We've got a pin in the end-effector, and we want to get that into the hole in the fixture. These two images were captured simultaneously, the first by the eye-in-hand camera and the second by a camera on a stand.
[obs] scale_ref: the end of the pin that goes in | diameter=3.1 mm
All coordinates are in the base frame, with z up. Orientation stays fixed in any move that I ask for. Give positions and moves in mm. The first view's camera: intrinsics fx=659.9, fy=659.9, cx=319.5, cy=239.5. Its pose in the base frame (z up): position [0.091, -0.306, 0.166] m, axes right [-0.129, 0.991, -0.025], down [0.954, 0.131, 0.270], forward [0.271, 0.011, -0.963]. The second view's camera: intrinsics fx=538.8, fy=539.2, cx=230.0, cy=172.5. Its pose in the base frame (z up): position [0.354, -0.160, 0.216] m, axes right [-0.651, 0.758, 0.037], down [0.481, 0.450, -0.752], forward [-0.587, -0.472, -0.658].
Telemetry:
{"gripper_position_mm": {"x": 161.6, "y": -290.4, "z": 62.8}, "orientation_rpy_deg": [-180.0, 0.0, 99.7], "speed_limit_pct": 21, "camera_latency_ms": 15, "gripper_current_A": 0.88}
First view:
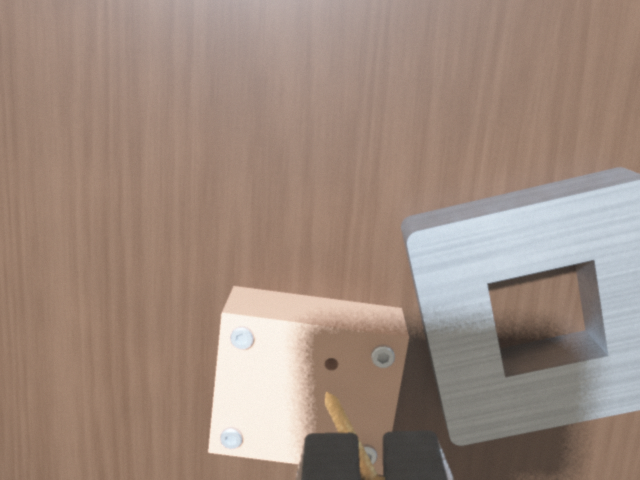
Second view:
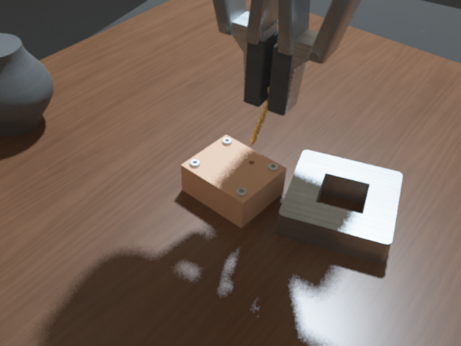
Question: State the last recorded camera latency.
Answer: 15 ms
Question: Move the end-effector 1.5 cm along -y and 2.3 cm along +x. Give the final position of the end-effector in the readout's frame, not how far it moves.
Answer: {"x": 184.6, "y": -305.4, "z": 62.8}
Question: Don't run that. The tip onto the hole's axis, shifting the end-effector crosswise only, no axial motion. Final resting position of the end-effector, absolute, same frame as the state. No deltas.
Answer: {"x": 160.4, "y": -289.6, "z": 62.8}
